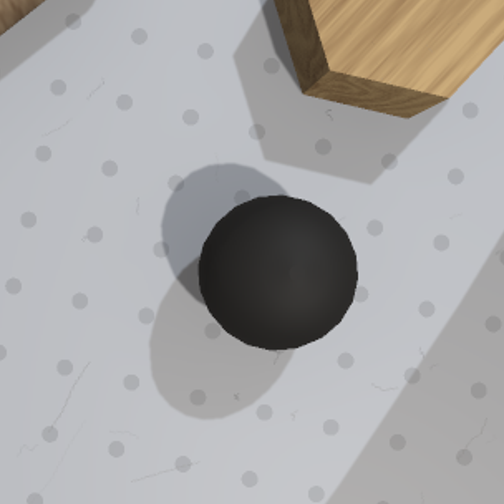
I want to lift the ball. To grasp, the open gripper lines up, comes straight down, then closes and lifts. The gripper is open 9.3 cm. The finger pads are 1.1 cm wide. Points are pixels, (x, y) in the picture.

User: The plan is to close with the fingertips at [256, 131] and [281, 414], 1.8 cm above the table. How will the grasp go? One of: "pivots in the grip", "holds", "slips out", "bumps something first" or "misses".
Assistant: holds
